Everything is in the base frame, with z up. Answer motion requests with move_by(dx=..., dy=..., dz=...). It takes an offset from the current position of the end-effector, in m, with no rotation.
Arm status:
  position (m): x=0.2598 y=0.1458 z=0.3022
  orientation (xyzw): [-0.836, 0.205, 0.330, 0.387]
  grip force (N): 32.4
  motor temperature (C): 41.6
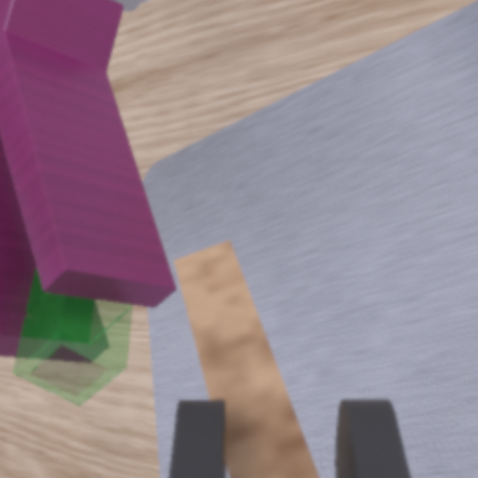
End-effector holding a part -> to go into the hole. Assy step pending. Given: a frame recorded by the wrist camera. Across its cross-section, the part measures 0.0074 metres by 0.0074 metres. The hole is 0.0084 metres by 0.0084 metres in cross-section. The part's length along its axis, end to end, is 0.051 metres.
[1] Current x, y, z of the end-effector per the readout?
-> x=0.2598 y=0.1458 z=0.3022
